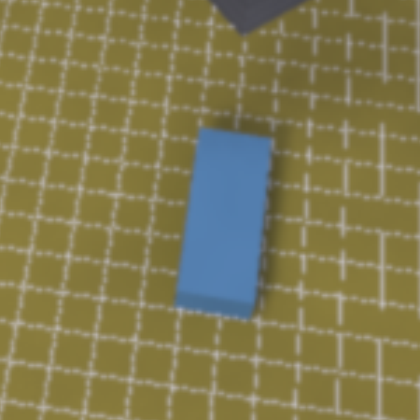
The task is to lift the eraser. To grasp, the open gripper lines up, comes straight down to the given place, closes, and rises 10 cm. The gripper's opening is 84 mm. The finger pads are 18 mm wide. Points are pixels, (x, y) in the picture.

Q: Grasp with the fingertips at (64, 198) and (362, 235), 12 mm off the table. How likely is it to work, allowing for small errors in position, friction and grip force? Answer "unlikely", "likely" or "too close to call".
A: too close to call
